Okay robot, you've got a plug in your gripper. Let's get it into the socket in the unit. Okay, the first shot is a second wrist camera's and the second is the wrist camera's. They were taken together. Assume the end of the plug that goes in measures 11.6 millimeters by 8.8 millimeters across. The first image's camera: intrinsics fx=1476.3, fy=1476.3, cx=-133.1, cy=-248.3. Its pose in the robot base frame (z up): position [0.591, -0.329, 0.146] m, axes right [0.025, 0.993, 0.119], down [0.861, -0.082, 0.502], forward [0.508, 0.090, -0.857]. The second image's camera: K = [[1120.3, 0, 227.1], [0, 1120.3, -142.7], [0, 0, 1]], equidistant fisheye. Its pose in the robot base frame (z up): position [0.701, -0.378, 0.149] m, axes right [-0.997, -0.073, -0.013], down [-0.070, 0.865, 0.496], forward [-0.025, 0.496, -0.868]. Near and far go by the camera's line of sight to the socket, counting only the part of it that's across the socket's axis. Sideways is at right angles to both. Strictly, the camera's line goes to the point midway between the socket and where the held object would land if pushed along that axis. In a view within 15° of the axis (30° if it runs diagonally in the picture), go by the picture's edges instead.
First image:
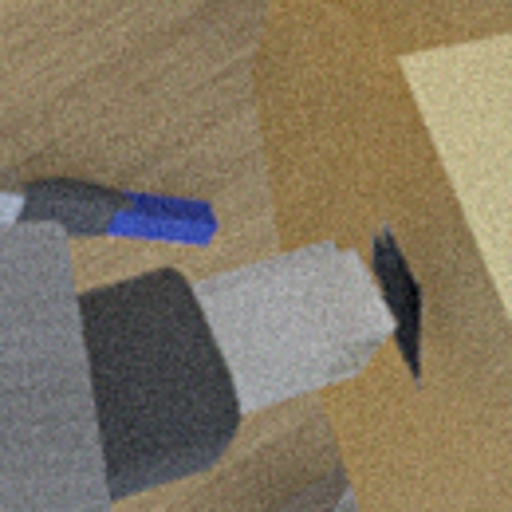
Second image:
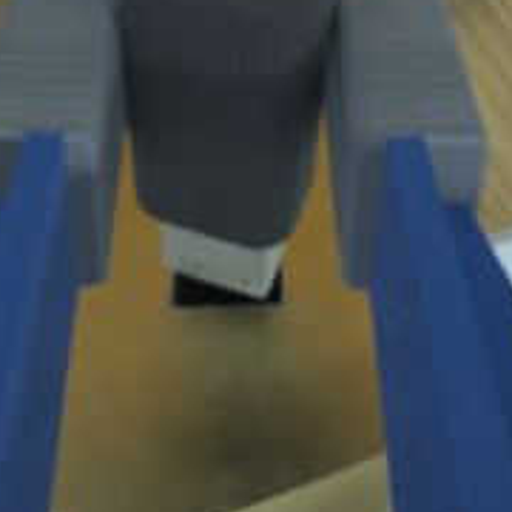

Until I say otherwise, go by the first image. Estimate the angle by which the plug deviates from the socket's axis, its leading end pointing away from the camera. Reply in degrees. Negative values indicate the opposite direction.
9
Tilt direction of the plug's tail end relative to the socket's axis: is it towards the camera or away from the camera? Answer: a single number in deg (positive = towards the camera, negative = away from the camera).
9
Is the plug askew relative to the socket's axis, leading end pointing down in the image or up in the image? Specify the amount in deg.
Up, 5°
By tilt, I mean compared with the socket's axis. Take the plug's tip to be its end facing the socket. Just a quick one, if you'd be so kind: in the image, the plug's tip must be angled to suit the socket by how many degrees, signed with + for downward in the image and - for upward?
+5°
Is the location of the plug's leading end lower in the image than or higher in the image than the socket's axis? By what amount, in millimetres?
0 mm
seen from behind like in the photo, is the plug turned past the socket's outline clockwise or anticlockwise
clockwise
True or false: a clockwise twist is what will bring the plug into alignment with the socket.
False
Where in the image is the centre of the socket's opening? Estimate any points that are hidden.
[402, 304]
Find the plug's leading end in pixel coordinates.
[358, 311]
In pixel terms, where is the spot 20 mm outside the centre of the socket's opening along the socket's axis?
[169, 354]
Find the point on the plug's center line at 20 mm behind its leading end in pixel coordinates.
[139, 383]
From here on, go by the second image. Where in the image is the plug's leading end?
[224, 259]
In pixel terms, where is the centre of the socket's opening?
[226, 281]
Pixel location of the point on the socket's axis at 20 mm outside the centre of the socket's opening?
[213, 158]
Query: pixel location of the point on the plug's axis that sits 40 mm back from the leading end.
[226, 16]
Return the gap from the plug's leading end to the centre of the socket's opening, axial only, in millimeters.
4 mm
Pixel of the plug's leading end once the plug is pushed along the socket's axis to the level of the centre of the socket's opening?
[226, 280]
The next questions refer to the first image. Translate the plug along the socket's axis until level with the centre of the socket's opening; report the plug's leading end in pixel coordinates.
[401, 302]
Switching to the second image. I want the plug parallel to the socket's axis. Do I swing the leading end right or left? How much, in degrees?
Right, 3°
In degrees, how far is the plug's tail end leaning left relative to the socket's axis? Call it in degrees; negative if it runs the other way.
-3
